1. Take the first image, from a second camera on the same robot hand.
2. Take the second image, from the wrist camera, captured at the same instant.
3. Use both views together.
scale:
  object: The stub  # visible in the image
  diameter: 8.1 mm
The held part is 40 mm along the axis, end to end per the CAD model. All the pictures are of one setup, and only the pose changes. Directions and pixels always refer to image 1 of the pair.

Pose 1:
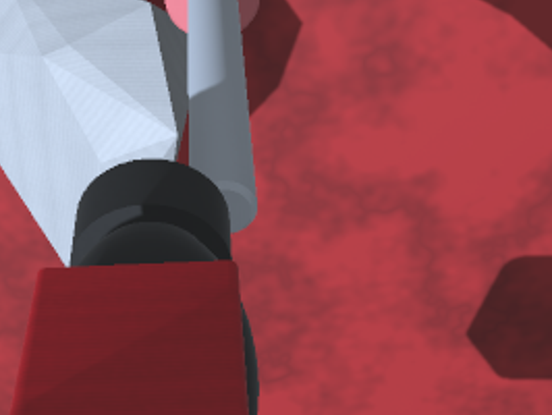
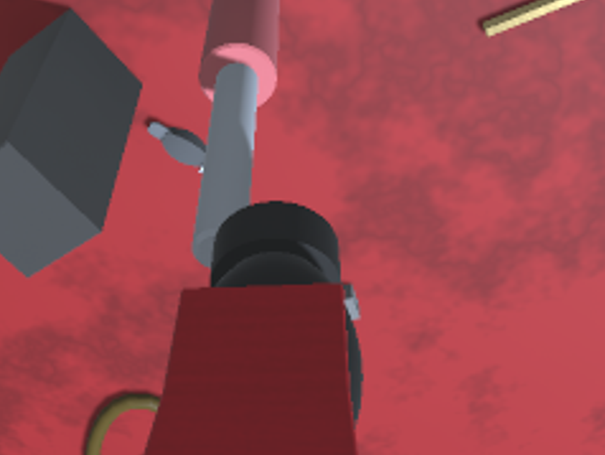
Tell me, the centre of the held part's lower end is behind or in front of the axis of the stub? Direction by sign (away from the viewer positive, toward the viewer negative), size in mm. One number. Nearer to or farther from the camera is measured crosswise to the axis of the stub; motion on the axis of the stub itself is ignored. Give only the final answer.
+0.9
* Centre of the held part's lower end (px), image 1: (152, 219)

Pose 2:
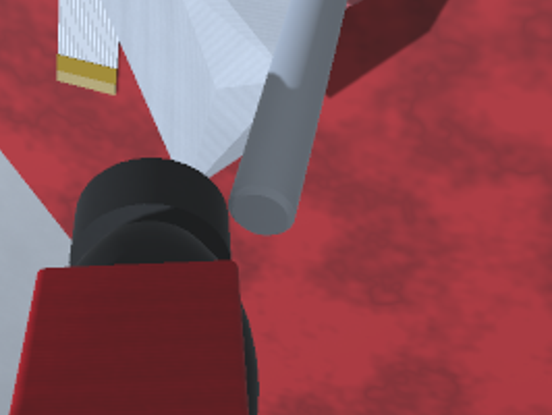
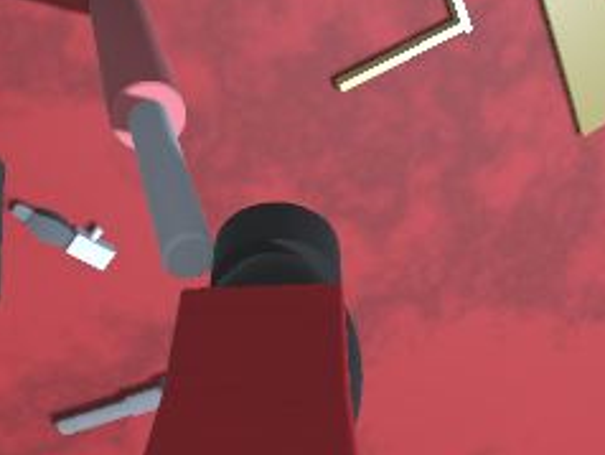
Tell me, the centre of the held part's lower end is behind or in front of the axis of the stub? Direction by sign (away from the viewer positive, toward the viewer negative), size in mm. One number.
+3.7
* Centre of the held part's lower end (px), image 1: (151, 218)

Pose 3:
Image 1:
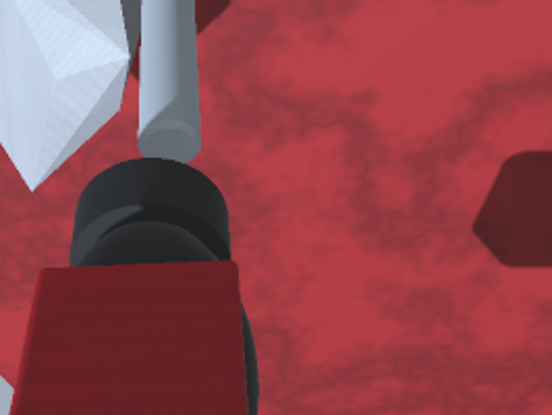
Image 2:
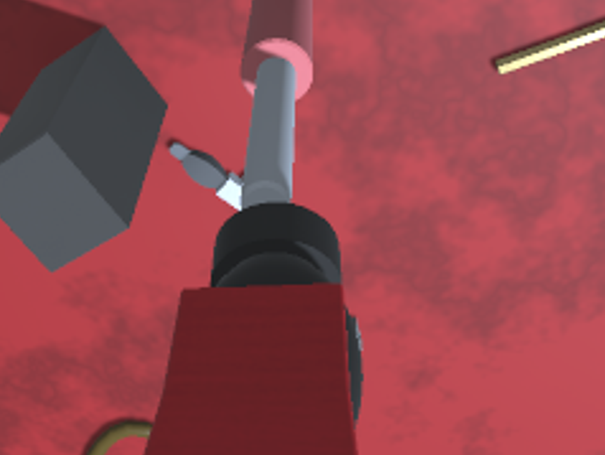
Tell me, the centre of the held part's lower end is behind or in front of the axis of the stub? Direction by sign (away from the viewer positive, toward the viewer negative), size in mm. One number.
-0.1
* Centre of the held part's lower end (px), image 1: (151, 218)
